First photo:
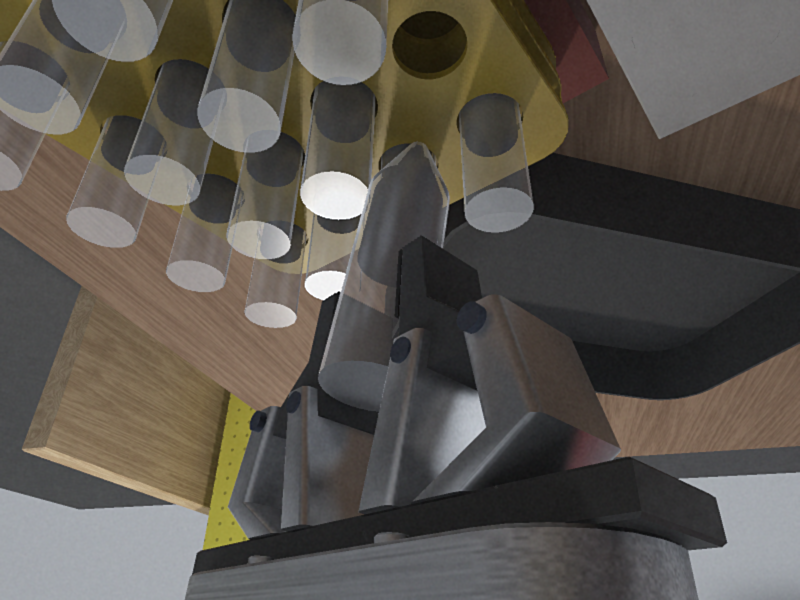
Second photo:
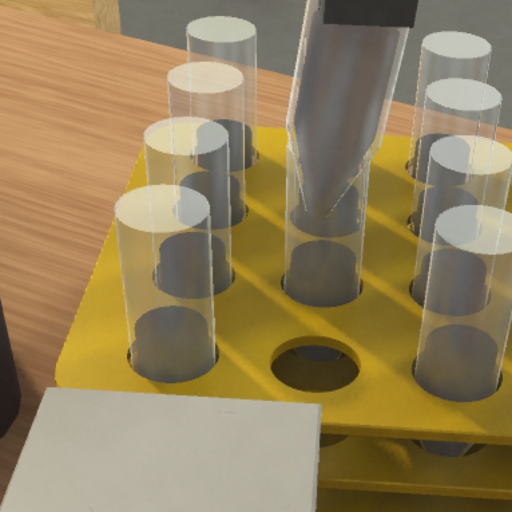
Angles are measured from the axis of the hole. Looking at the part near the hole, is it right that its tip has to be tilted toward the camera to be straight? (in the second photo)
No

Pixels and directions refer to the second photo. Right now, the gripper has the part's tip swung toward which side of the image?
Left

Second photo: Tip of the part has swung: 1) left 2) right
1

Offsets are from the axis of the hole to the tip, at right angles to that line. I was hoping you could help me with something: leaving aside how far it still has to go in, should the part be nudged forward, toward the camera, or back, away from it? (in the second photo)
forward

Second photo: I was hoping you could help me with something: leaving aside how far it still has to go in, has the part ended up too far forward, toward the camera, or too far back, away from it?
back

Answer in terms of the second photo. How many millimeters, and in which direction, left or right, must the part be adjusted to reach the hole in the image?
1.2 mm, right
